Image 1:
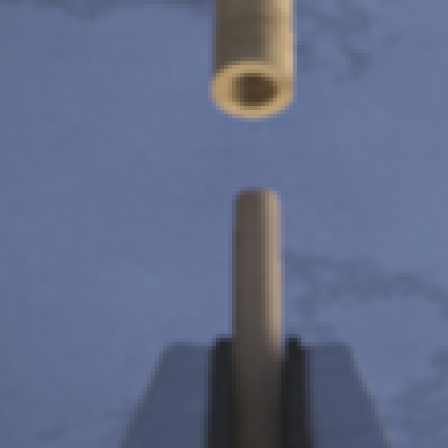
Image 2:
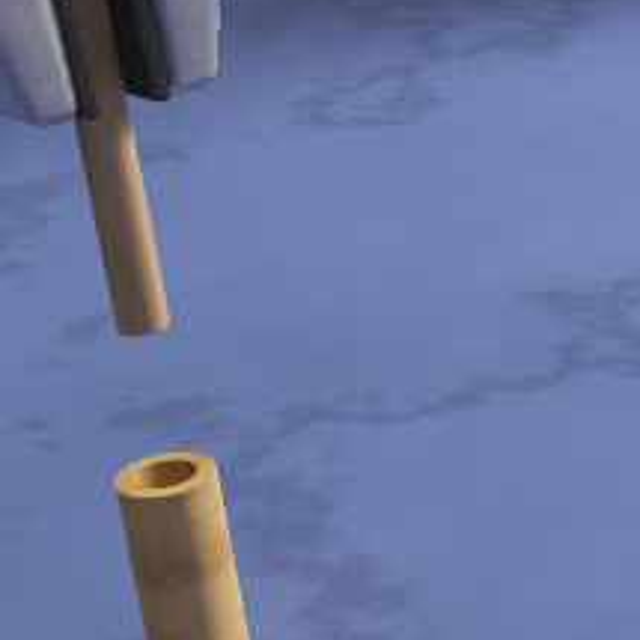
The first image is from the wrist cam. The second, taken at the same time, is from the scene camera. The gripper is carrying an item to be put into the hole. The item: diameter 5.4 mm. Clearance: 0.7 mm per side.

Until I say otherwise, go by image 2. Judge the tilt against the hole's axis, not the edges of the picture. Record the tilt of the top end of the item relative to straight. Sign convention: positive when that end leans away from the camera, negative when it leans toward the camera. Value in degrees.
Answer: 2°

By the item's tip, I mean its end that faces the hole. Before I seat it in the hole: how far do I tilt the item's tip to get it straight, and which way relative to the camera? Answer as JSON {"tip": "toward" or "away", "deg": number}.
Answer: {"tip": "away", "deg": 2}

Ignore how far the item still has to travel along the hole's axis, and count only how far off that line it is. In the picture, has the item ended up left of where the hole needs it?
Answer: No
